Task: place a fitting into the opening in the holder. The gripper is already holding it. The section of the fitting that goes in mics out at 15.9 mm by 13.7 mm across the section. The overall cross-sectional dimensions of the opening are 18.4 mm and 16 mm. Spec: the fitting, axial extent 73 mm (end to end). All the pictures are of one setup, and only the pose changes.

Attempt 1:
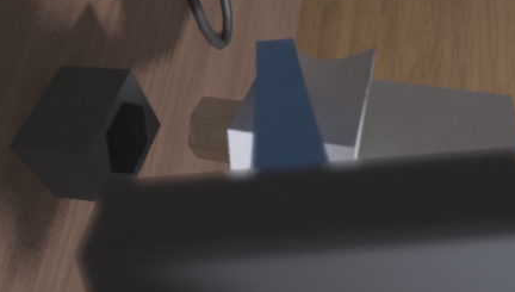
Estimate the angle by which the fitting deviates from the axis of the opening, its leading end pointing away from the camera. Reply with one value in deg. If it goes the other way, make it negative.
-4
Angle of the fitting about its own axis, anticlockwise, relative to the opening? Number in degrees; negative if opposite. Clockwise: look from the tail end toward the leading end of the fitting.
-17
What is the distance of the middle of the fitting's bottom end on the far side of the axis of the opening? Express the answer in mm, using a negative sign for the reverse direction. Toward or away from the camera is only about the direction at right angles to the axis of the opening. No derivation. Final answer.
16.2
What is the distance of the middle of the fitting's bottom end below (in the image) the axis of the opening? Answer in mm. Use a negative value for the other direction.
-4.1
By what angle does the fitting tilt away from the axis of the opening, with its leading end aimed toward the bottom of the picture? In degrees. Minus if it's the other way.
-3
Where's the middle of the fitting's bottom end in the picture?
[198, 127]
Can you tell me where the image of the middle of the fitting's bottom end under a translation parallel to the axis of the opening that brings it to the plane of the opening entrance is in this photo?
[163, 123]

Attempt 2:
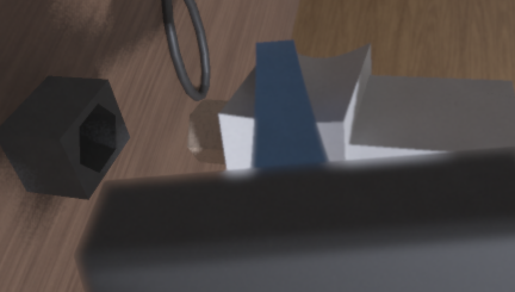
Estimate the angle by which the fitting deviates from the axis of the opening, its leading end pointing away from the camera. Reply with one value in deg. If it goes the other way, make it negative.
1
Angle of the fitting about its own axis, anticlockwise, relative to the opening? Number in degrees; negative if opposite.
-11
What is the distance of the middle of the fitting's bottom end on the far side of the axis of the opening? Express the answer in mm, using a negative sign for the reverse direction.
4.5
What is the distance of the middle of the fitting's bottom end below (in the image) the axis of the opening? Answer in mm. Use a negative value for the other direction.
-4.3
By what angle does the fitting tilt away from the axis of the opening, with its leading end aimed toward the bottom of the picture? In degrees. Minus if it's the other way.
1
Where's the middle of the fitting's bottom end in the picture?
[199, 130]
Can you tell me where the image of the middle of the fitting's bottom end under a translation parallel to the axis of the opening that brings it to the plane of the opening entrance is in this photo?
[110, 122]

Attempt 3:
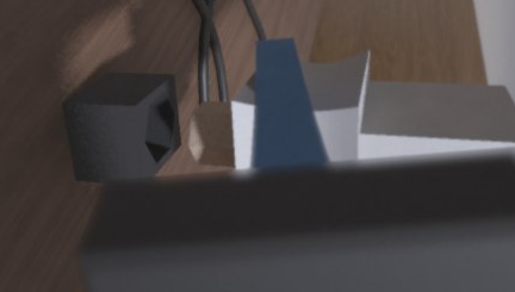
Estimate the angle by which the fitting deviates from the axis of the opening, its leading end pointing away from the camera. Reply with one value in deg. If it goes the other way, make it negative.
0
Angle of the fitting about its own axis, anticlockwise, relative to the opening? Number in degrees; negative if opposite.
0
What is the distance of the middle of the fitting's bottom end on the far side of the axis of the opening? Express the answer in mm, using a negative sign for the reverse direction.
0.5
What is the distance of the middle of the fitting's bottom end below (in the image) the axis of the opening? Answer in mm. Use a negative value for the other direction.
0.7
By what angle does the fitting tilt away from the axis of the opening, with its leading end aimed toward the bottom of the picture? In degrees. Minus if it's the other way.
0
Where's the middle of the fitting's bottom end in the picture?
[199, 132]
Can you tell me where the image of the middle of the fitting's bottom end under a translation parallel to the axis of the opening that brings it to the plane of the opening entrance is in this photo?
[161, 130]

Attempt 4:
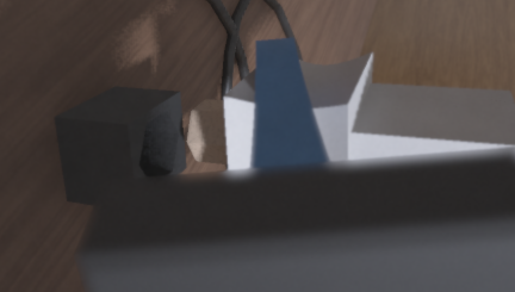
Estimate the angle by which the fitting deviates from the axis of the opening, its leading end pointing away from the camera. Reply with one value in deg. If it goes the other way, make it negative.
-2
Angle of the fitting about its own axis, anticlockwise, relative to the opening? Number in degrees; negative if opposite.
1
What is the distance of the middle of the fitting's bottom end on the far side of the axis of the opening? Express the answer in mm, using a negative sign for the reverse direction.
11.5
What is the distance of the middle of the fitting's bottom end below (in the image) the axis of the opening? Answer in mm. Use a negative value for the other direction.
-5.5
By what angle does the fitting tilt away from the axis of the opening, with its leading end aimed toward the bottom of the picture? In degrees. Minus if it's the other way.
1
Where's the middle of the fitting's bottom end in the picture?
[199, 129]
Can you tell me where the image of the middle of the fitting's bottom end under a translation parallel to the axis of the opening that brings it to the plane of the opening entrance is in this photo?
[185, 128]

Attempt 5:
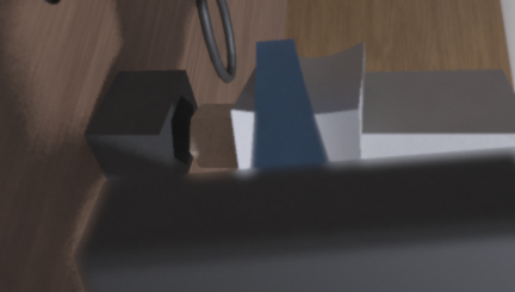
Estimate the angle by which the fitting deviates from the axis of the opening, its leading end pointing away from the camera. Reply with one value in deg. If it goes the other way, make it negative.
0
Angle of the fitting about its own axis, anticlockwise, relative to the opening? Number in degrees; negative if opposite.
-18
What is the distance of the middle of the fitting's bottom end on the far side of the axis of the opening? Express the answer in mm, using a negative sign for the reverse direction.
-1.4
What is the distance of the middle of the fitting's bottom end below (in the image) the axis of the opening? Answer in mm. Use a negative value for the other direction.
1.3
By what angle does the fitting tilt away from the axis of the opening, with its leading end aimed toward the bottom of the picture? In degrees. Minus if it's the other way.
0
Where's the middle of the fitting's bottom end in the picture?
[199, 135]
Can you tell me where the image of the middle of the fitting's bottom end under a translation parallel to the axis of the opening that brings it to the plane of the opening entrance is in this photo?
[181, 135]

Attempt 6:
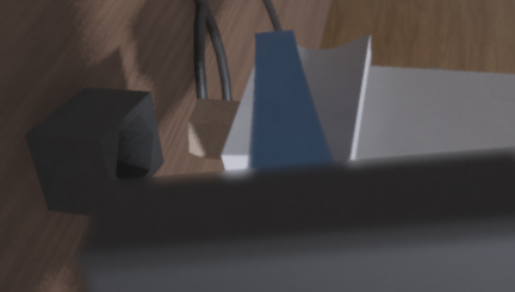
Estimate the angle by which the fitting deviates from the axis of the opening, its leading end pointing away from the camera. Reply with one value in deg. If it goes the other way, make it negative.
-1
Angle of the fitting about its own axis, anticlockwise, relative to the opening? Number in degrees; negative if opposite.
19
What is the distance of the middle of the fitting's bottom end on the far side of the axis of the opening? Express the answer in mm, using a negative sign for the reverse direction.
11.2
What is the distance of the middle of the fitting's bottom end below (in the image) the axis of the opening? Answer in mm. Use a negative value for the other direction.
-7.2
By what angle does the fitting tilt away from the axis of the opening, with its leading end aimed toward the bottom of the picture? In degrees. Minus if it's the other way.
-1
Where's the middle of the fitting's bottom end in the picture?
[198, 128]
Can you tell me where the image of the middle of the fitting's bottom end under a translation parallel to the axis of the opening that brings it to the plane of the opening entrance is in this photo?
[160, 125]
